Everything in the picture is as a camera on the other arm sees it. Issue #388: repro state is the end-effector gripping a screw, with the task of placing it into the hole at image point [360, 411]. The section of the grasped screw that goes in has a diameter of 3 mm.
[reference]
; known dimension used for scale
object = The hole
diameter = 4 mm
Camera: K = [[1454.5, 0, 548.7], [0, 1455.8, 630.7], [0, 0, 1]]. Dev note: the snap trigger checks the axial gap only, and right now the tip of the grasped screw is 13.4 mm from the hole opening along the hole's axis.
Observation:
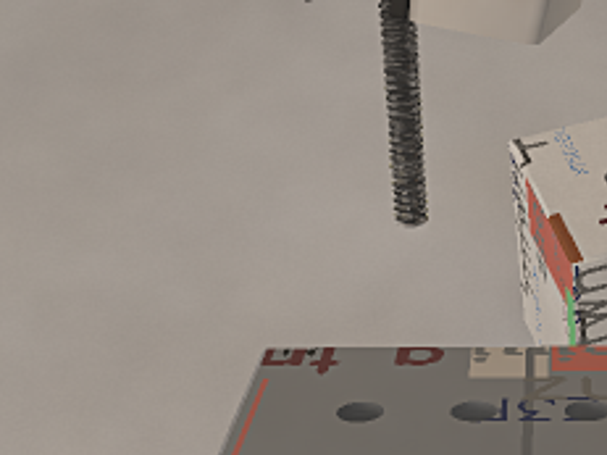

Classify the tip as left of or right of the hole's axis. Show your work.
Tip at (411, 221), hole at (360, 411)
Gap along the axis ≈ 13.4 mm
Pushed straight in, it lands at (420, 373)
Its miss has a component of 62.6 px right
Scale that way ≈ 11.72 px/mm
Offset = 62.6 / 11.72 = 5.3 mm
Answer: right
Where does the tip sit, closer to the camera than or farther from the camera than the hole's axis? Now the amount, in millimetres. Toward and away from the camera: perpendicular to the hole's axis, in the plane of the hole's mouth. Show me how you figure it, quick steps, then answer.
Tip at (411, 221), hole at (360, 411)
Gap along the axis ≈ 13.4 mm
Pushed straight in, it lands at (420, 373)
Its miss has a component of 35.4 px farther from the camera
Scale that way ≈ 4.8 px/mm
Offset = 35.4 / 4.8 = 7.4 mm
Answer: 7.4 mm farther
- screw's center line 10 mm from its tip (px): (403, 97)
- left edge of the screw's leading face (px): (393, 222)
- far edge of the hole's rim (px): (360, 401)
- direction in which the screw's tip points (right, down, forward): [0.01, 0.82, 0.58]
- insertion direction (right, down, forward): [0.01, 0.83, 0.55]
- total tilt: 2 deg
